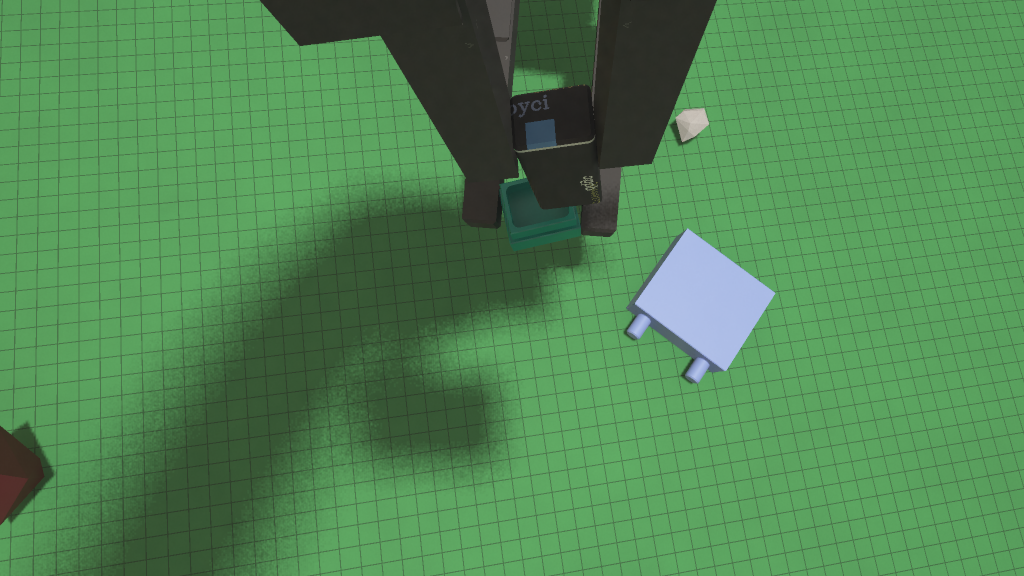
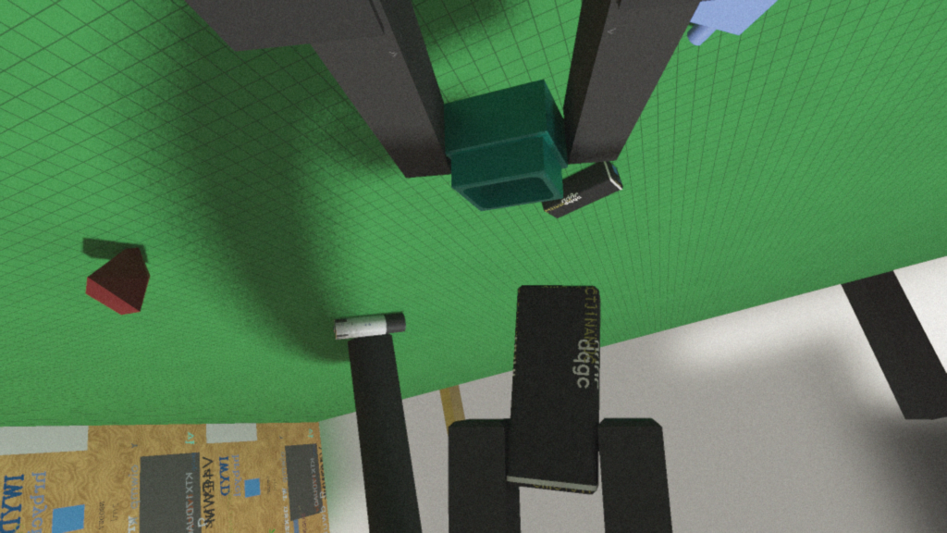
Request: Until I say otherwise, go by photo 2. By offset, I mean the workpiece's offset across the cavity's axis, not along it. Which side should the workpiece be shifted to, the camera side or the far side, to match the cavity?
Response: The camera side, 2 mm.
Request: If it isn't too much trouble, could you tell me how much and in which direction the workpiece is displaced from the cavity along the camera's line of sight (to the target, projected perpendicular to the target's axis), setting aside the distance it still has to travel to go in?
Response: 2 mm away from the camera
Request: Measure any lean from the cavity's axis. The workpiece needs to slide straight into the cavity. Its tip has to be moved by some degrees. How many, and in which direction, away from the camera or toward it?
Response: 3 degrees, toward the camera.
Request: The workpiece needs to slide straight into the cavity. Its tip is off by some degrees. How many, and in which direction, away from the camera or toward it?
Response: 3 degrees, away from the camera.
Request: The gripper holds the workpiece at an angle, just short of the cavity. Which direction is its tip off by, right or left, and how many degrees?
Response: Right, 5 degrees
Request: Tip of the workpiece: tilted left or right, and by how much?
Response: Right by 5°
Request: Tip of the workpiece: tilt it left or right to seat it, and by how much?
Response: Left by 5°
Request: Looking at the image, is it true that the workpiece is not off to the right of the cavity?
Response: No
